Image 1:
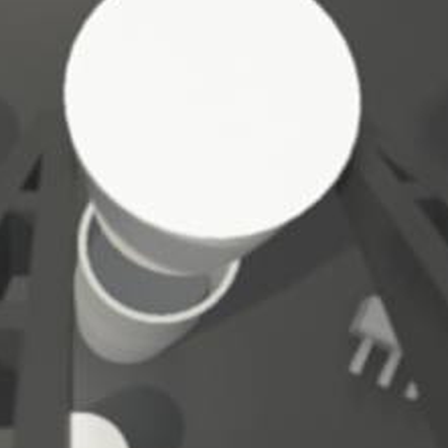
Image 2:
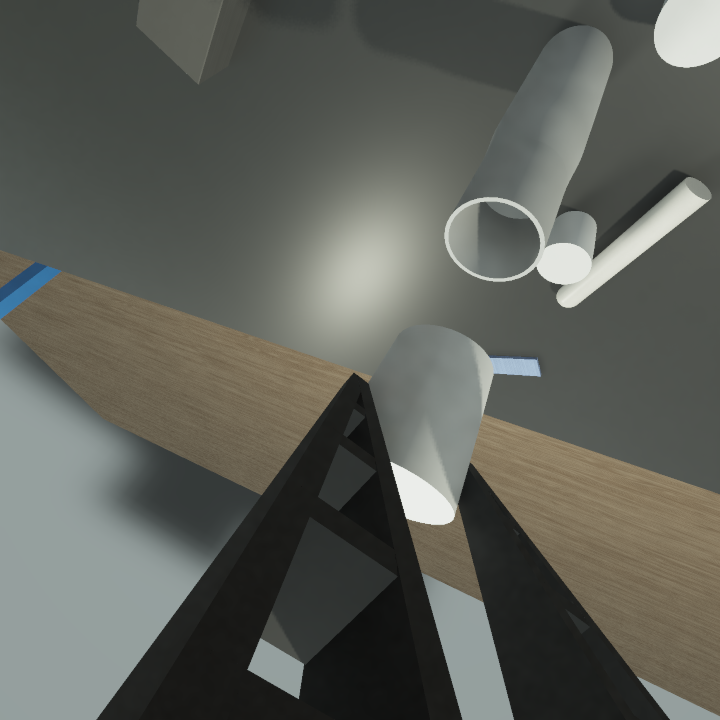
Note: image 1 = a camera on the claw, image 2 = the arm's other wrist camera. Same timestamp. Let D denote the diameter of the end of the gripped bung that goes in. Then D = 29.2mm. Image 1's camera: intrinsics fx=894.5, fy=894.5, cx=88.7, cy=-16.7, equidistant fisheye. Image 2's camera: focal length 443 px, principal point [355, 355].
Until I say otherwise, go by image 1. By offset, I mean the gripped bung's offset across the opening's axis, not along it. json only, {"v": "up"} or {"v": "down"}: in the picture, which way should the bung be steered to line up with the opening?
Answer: {"v": "up"}

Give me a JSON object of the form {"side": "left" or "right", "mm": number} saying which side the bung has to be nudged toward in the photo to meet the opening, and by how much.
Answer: {"side": "right", "mm": 1}

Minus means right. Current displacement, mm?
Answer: 1 mm
